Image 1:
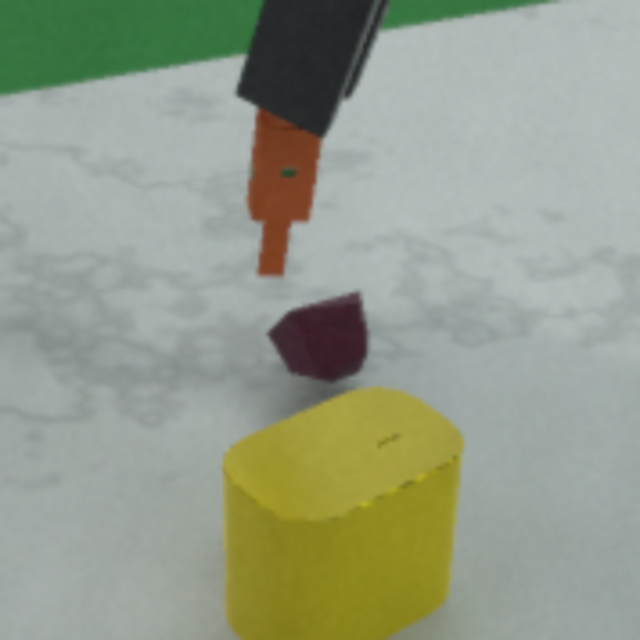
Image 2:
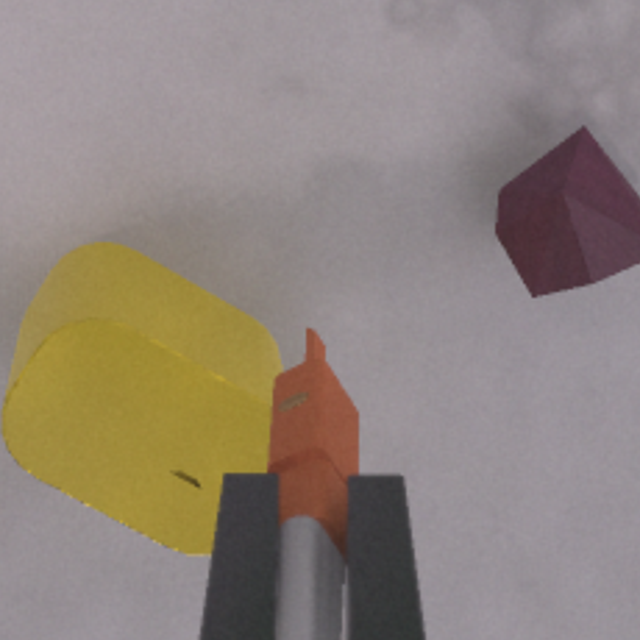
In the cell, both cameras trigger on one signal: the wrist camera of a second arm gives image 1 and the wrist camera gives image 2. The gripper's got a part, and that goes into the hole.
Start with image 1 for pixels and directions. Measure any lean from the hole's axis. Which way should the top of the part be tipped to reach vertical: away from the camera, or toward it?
away
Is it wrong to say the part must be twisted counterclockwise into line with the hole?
No
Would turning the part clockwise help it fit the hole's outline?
No.
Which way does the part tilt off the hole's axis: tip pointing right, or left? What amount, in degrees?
left, 6 degrees
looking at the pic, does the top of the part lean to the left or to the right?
right
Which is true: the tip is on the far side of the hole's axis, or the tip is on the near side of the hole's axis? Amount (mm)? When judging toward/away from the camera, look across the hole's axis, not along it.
far side, 23.6 mm
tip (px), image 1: (269, 274)
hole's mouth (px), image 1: (387, 440)
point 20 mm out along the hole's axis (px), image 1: (393, 338)
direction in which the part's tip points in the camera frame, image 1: [-0.21, 0.67, 0.71]
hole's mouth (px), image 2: (187, 478)
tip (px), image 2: (318, 339)
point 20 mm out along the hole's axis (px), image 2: (190, 549)
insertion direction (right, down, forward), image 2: [-0.02, -0.36, 0.93]
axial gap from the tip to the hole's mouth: 16.7 mm
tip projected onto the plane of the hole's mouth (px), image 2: (306, 293)
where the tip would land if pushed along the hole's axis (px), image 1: (269, 357)
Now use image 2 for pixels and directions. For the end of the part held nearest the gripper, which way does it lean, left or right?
left
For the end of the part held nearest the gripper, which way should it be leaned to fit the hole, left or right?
right
